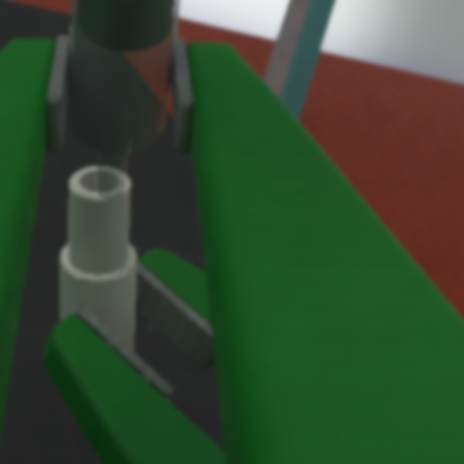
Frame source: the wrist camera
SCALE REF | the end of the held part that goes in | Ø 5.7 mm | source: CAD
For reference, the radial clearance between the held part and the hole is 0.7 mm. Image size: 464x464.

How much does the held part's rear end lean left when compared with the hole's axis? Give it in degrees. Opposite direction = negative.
-2.4

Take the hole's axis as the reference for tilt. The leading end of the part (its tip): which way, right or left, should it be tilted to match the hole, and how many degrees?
Right, 2.4°

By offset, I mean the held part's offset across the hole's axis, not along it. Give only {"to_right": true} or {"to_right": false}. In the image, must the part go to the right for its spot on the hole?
{"to_right": false}

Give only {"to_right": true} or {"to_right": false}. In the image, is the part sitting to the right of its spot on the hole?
{"to_right": true}

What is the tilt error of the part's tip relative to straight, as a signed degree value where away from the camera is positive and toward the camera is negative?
+18.2°

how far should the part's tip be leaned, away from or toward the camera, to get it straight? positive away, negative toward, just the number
-18.2°

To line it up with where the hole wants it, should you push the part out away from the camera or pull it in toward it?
Push out

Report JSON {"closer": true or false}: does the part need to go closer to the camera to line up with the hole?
{"closer": false}
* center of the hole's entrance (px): [99, 181]
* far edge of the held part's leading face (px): [110, 178]
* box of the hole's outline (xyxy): [79, 170, 120, 192]
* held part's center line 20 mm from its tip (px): [117, 103]
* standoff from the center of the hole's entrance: 2.5 mm
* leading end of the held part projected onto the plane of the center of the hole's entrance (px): [109, 202]
